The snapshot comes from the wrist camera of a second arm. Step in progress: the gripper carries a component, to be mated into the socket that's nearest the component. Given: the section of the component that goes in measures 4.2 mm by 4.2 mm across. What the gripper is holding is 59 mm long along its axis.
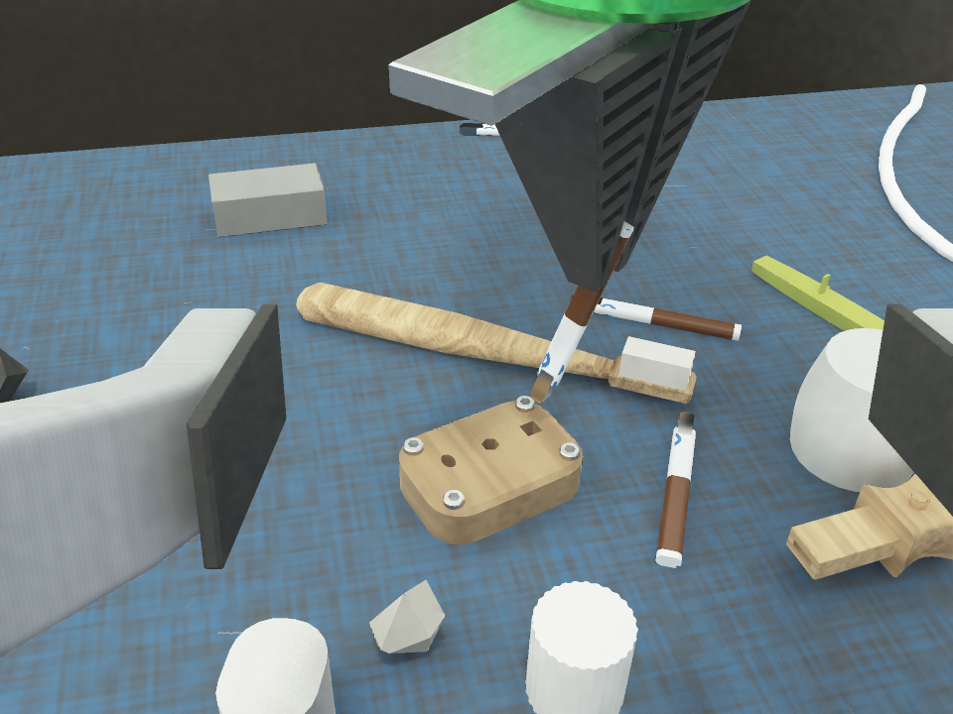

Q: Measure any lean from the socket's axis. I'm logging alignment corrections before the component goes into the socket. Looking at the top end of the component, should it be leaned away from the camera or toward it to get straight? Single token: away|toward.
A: toward
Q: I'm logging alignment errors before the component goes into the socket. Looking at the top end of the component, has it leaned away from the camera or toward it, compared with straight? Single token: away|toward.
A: away
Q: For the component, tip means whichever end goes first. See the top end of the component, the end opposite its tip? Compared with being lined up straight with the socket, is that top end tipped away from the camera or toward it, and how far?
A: Away from the camera, 2 degrees.
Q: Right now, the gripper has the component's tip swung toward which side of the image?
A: Left
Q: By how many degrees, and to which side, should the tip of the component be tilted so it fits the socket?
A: 16° to the right
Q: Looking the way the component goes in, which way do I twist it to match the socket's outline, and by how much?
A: Clockwise, 24°
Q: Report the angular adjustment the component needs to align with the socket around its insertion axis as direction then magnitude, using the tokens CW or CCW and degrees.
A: CW 24
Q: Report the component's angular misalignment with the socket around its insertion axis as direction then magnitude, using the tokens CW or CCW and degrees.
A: CCW 24
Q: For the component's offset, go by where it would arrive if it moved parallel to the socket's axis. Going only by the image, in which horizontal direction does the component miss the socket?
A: Rightward
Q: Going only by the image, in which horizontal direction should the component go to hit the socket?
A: Leftward
